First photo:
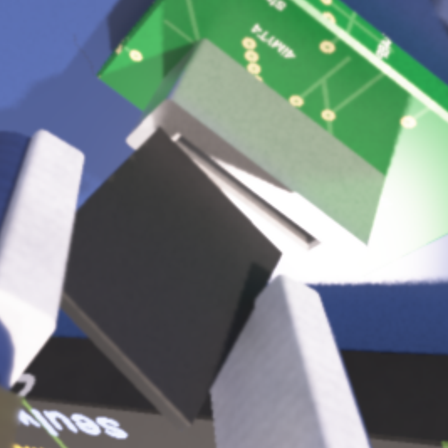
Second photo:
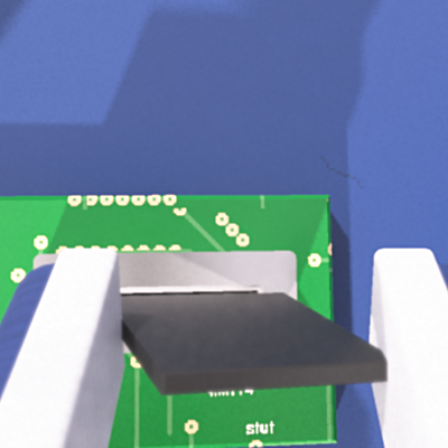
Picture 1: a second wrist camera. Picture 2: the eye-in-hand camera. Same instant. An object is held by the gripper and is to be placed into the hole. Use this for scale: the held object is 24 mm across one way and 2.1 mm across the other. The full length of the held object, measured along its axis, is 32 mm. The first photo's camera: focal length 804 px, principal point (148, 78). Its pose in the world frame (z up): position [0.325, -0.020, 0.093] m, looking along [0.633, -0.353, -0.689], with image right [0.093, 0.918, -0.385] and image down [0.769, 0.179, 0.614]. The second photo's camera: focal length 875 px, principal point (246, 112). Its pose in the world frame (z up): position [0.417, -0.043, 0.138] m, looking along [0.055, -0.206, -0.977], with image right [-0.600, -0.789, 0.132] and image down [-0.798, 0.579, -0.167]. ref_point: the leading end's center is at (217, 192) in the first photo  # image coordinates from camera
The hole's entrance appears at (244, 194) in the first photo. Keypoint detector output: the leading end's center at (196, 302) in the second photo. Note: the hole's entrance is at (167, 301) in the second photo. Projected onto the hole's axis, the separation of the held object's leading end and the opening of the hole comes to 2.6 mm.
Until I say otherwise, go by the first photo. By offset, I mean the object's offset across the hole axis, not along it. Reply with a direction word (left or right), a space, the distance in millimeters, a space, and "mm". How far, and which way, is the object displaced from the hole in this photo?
left 3 mm
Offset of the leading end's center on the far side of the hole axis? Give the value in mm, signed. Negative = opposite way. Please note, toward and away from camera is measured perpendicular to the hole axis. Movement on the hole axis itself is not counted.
-1
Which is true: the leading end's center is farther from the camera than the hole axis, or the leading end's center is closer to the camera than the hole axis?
closer
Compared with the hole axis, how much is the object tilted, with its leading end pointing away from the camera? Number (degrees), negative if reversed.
+14
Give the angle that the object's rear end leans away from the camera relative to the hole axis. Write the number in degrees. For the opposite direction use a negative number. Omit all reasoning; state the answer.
-14
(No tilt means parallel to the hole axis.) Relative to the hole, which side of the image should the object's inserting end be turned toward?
Left
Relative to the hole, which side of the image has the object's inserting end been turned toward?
Right
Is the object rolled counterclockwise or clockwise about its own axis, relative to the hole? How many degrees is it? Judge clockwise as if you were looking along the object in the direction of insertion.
clockwise, 1°
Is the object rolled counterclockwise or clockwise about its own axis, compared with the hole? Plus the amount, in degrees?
clockwise, 1°
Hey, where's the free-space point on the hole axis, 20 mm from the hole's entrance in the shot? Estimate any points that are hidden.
(194, 311)
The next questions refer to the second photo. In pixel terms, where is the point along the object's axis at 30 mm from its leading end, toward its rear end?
(278, 371)
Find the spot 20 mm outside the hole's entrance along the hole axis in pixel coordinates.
(175, 310)
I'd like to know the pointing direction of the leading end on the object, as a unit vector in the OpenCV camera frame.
[-0.32, -0.02, 0.95]
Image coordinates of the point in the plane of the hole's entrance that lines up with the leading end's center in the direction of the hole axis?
(194, 301)
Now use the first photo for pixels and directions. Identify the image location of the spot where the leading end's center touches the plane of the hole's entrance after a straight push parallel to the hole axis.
(223, 179)
